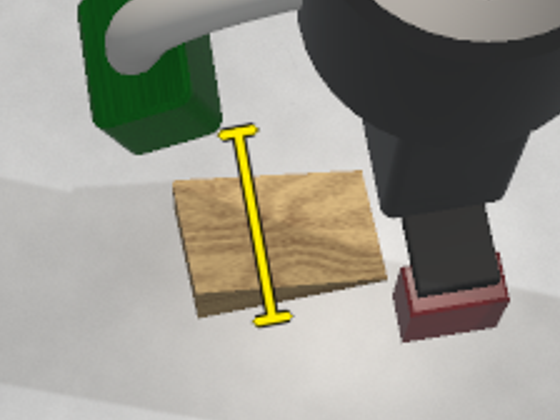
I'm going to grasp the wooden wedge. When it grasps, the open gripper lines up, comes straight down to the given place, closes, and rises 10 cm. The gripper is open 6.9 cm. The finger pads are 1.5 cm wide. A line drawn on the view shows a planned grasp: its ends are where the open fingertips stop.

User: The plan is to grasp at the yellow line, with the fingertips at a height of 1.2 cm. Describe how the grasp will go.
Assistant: It's held firmly, and lifts cleanly.
